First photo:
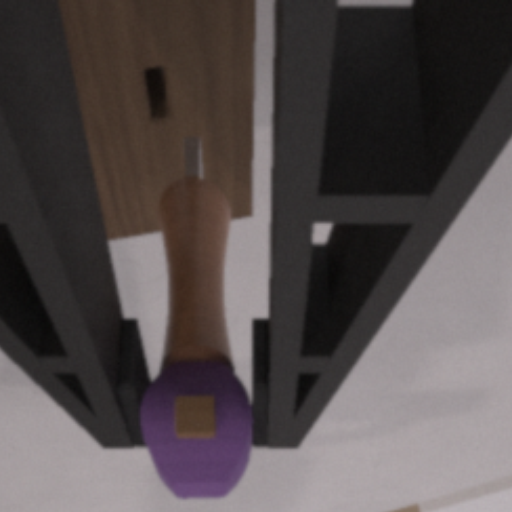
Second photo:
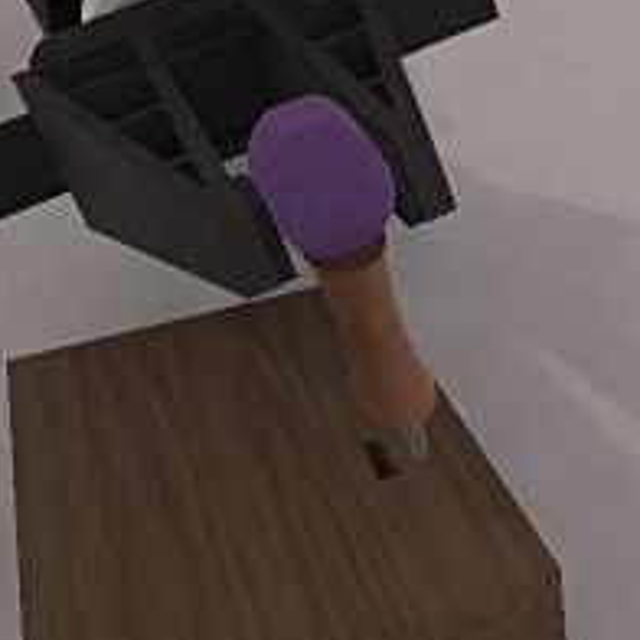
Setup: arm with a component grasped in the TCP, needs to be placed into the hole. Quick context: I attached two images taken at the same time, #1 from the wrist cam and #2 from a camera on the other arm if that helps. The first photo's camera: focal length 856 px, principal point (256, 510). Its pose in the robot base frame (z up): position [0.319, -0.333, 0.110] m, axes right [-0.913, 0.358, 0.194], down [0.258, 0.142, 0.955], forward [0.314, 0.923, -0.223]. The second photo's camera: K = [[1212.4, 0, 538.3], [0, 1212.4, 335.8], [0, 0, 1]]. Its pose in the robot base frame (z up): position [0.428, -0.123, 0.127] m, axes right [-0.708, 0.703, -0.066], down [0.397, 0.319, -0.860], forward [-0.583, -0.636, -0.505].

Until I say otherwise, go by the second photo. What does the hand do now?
Swing the component's rear end 9° to the right and 3° away from the viewer, pivoting on its tip. Shift the component 4.8 mm to the left and 5.6 mm away from the viewer. Then push it straight in.
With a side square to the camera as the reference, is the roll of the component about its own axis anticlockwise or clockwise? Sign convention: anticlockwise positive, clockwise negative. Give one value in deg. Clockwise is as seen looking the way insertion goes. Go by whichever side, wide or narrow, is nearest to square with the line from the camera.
6
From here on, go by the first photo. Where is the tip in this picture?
(193, 157)
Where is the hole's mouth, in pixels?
(157, 96)
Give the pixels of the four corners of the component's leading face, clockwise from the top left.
(184, 137), (199, 137), (202, 176), (188, 176)
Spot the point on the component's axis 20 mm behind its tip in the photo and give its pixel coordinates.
(196, 289)
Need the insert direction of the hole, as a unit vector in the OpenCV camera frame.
[-0.19, -0.96, 0.22]
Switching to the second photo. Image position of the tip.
(413, 441)
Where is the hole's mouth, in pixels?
(379, 456)
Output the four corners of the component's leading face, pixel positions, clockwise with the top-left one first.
(395, 426), (410, 420), (431, 456), (416, 462)
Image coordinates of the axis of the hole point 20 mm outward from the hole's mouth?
(358, 331)
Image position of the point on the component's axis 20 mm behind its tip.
(369, 318)
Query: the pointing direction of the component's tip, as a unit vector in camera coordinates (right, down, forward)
[0.21, 0.80, 0.56]
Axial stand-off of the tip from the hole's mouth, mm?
5.4 mm
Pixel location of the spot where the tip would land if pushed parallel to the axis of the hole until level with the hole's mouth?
(417, 474)
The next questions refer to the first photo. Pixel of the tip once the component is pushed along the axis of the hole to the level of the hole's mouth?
(186, 124)
